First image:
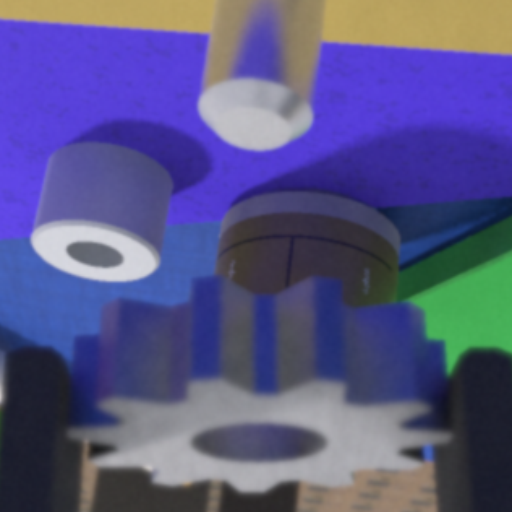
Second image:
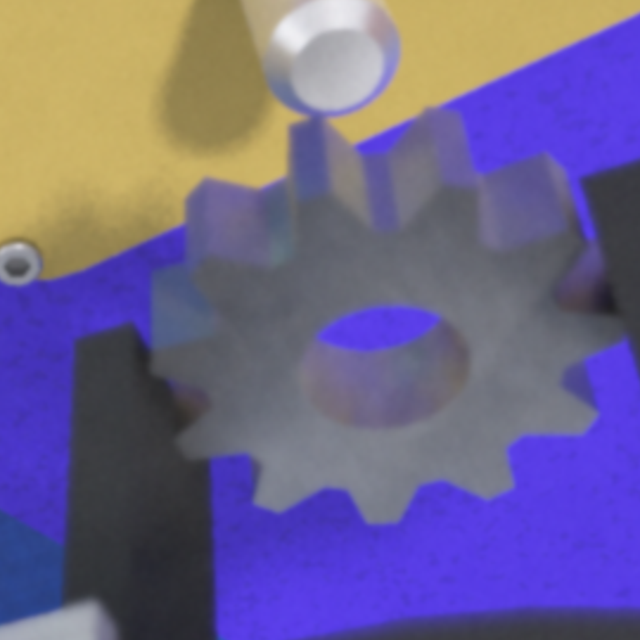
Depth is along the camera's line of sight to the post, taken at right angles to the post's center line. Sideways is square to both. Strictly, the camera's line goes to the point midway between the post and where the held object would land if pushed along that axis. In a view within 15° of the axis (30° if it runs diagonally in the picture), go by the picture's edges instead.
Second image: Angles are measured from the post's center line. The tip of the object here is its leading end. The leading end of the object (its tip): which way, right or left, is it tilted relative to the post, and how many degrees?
Right, 7°

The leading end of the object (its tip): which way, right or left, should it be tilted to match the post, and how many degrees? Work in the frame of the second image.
Left, 7°

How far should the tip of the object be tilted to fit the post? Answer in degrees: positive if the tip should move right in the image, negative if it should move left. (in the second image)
-7°

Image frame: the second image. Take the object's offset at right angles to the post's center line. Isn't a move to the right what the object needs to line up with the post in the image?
Yes

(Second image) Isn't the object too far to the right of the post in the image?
No

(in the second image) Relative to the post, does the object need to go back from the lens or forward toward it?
Forward toward the lens, 3.1 mm.

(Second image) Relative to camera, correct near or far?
Near
